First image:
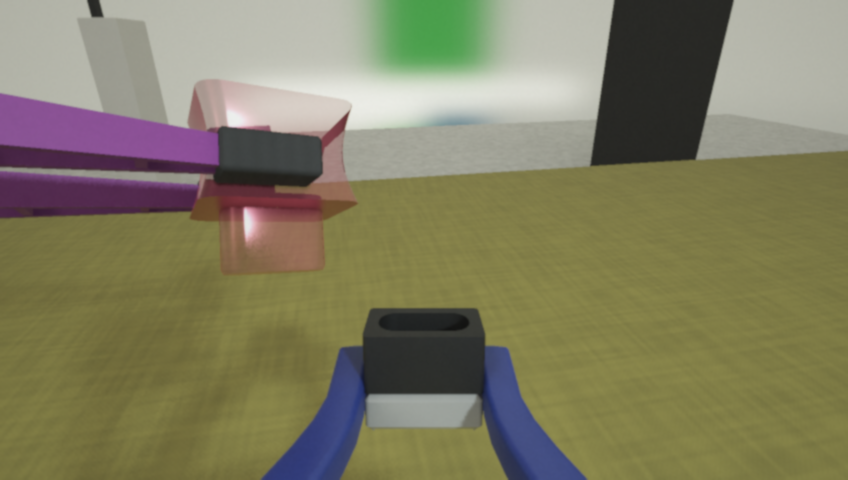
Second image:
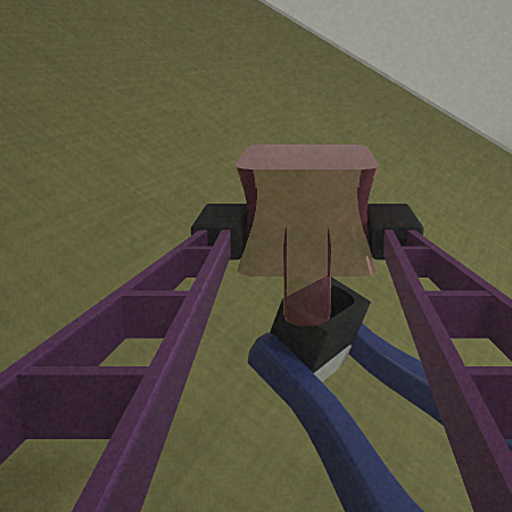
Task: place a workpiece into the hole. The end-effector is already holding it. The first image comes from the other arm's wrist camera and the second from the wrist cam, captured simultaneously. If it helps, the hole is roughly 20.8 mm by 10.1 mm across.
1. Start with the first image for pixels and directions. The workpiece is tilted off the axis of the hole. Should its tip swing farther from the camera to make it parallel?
yes

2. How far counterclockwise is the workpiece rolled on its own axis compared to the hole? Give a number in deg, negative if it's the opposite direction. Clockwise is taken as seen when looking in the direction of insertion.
32

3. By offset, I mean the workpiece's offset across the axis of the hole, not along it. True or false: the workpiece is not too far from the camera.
True
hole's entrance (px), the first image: [423, 321]
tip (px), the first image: [275, 272]
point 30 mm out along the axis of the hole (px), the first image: [423, 191]
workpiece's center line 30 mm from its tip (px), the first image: [269, 132]
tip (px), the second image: [307, 305]
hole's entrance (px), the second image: [328, 301]
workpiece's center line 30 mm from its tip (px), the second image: [307, 172]
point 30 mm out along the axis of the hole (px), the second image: [366, 207]
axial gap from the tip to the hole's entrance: 14.1 mm
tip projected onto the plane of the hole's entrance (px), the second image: [287, 356]
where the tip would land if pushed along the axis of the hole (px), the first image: [280, 334]

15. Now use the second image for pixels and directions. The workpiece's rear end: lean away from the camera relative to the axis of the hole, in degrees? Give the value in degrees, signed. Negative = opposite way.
3
